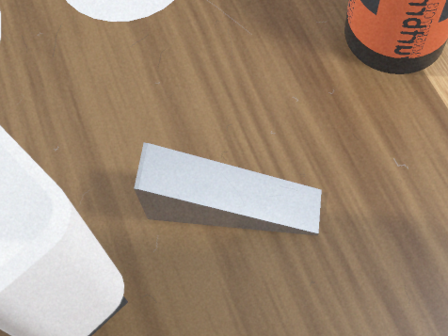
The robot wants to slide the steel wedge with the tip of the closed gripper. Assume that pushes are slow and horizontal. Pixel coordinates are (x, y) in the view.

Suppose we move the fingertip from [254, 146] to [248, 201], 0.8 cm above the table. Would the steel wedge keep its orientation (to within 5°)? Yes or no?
No
